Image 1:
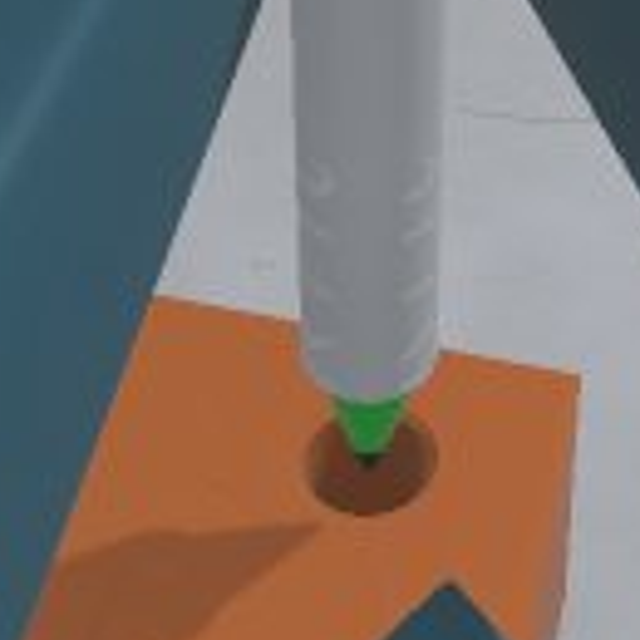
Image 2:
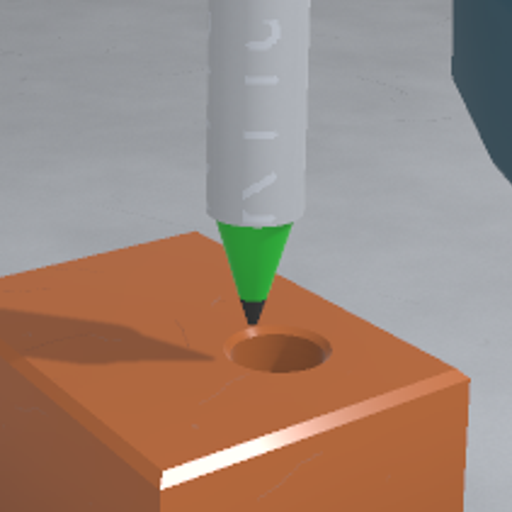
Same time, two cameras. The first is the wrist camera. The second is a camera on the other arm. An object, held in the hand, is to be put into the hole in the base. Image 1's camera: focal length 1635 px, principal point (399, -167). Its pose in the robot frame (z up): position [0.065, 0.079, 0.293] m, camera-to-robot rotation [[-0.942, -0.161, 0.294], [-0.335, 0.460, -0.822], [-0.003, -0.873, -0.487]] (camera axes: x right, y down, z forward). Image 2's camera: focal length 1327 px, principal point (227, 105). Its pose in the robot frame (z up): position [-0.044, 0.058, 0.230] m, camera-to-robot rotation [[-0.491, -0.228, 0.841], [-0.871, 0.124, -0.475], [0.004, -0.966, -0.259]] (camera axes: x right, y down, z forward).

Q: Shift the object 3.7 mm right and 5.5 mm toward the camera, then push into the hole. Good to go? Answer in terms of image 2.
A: Not yet. That move goes the wrong way. Shift the object 3.7 mm right and 5.5 mm away from the camera. Then push it straight in.
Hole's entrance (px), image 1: (365, 456)
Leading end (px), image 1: (369, 466)
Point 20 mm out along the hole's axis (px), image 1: (363, 326)
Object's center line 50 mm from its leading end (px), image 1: (369, 91)
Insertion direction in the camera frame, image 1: [0.00, 0.87, 0.49]
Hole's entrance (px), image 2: (277, 348)
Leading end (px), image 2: (252, 323)
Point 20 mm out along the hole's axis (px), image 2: (279, 221)
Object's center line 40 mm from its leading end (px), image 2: (257, 52)
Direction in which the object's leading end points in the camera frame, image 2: [-0.01, 0.96, 0.27]
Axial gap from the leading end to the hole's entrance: 6.4 mm
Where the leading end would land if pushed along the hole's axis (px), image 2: (252, 364)
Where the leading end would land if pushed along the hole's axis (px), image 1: (370, 506)
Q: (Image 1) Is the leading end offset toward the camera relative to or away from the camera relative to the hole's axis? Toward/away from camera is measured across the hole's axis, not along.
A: Toward
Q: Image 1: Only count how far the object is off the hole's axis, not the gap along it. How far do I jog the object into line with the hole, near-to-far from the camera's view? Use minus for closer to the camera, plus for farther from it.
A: +6.6 mm
